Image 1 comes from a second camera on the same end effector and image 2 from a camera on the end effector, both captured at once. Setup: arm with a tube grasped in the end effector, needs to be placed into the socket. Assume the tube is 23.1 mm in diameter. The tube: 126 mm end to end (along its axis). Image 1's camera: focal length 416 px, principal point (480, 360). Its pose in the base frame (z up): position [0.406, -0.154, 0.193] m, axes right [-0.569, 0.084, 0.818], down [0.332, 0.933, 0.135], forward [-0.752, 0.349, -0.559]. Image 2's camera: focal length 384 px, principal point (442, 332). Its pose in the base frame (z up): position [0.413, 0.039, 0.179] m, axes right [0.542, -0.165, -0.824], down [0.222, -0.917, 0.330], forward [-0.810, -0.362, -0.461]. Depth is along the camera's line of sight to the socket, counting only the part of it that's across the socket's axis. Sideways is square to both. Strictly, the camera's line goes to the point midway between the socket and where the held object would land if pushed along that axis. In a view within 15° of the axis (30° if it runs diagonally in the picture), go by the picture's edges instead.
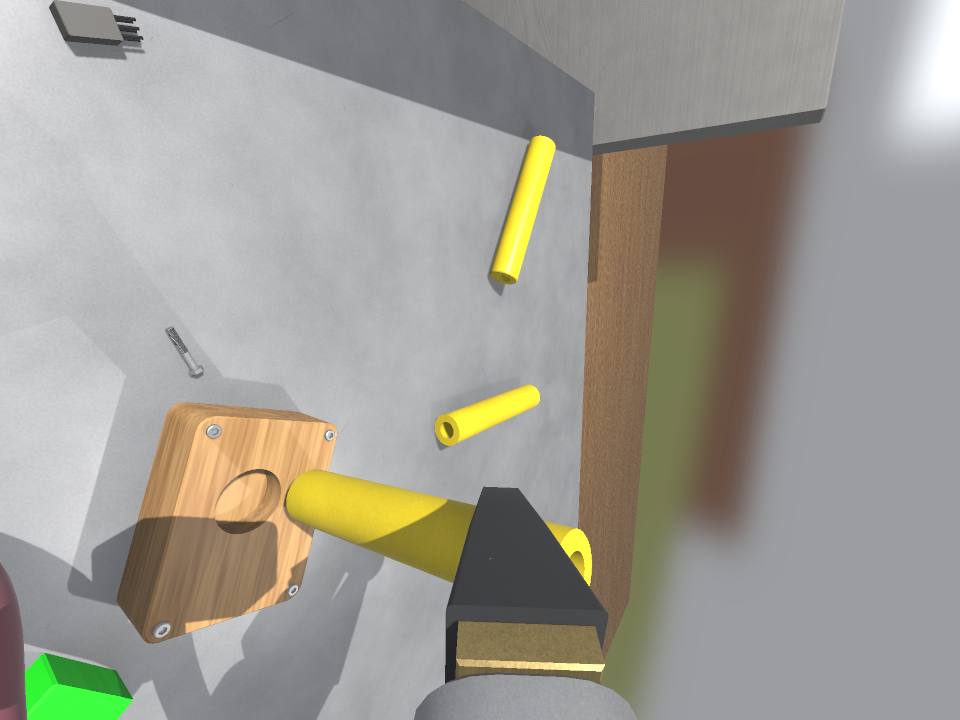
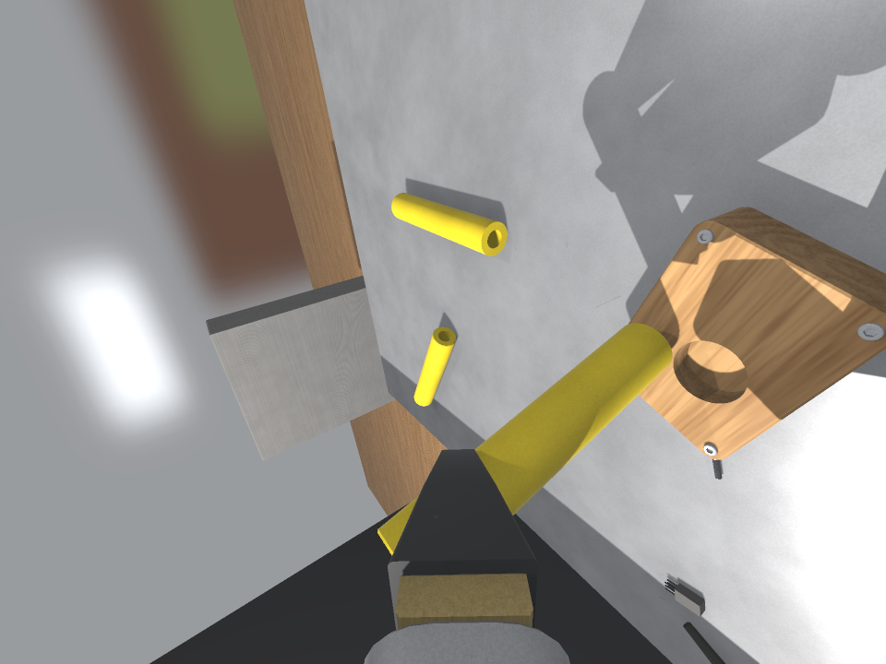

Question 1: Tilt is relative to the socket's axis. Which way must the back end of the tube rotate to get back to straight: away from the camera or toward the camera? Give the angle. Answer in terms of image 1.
Away from the camera, 9°
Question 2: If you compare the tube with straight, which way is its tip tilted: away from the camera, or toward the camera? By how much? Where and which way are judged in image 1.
Away from the camera, 9 degrees
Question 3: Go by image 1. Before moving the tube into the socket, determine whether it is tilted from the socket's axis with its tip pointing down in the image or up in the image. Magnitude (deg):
5° down
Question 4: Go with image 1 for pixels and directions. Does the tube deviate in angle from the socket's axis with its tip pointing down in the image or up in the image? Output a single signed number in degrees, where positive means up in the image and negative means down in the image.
-5
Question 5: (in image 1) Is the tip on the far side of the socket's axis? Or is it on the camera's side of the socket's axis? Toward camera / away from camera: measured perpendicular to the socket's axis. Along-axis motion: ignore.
Far side
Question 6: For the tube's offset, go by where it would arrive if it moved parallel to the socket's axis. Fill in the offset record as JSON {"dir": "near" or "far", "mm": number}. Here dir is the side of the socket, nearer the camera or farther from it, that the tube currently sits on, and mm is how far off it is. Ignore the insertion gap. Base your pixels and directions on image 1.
{"dir": "far", "mm": 18}
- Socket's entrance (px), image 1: (249, 501)
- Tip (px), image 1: (312, 496)
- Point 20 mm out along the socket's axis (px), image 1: (276, 518)
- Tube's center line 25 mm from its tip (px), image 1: (345, 506)
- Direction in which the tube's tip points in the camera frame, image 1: [-0.79, 0.04, 0.62]
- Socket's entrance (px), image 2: (707, 372)
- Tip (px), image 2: (644, 347)
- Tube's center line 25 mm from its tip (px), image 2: (607, 379)
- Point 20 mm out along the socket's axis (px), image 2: (680, 392)
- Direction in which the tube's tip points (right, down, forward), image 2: [0.78, -0.49, 0.39]
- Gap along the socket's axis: 9 mm
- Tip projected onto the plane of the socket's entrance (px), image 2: (656, 339)
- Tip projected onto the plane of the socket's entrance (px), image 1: (300, 489)
